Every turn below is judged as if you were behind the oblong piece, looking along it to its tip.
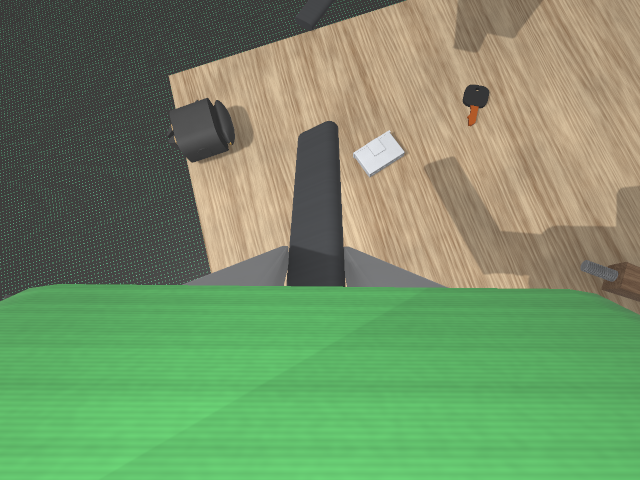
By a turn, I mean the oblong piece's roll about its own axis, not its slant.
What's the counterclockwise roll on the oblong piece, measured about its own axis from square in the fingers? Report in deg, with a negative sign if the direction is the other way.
30
